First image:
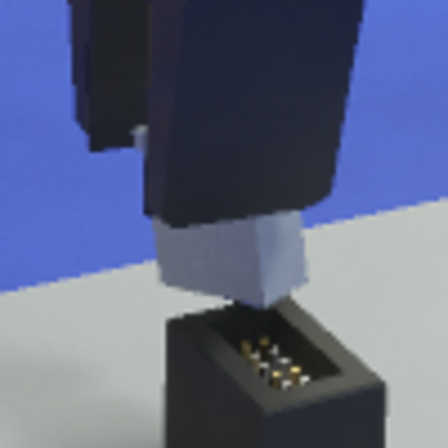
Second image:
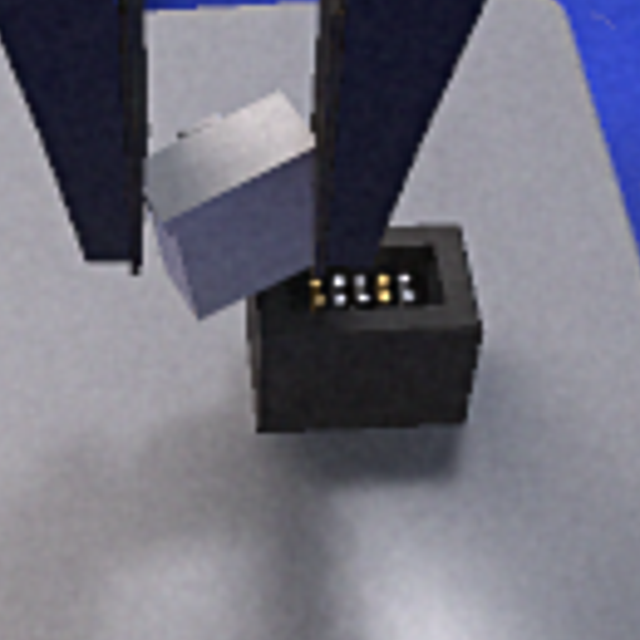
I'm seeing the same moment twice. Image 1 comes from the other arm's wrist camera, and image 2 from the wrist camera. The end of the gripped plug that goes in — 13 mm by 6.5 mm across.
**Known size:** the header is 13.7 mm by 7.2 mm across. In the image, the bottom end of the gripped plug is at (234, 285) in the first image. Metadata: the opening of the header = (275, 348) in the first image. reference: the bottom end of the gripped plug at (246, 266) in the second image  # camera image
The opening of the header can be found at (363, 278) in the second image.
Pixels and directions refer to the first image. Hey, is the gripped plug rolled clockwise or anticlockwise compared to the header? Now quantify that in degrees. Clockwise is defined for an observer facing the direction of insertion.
Anticlockwise, 23°
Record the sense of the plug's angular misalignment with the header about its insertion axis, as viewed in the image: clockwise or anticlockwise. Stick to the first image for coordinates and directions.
anticlockwise
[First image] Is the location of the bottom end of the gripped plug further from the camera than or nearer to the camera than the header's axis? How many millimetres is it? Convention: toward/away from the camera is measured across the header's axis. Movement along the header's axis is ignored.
Further, 10 mm
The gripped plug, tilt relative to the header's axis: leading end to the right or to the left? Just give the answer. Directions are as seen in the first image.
Right
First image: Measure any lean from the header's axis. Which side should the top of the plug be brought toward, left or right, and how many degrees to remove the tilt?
Right, 8°
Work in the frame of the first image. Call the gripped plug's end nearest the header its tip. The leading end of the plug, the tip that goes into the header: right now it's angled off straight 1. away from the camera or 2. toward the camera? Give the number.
2
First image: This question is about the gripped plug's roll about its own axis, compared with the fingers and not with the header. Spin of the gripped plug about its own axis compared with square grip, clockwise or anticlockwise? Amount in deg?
Anticlockwise, 28°
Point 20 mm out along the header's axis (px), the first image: (284, 151)
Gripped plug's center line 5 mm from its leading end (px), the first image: (228, 237)
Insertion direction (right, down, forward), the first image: [-0.06, 0.92, 0.38]
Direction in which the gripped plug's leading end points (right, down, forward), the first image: [0.09, 0.95, 0.30]
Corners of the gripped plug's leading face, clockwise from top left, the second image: (166, 273), (292, 210), (327, 258), (198, 323)
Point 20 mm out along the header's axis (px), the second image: (380, 118)
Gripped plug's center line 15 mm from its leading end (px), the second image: (224, 162)
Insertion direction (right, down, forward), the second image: [0.09, 0.64, 0.76]
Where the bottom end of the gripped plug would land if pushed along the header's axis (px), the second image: (245, 275)
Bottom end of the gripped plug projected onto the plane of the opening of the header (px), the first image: (233, 297)
